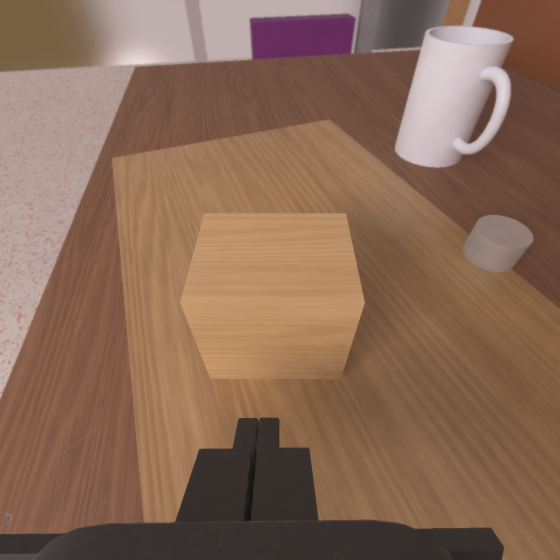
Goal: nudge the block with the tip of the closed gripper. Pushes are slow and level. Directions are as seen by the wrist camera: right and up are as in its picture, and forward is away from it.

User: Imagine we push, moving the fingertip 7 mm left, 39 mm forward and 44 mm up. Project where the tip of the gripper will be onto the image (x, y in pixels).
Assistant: (251, 318)

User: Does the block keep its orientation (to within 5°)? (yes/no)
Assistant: no

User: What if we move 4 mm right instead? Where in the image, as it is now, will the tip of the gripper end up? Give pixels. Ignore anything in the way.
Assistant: (267, 427)

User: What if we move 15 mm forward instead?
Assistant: (261, 412)
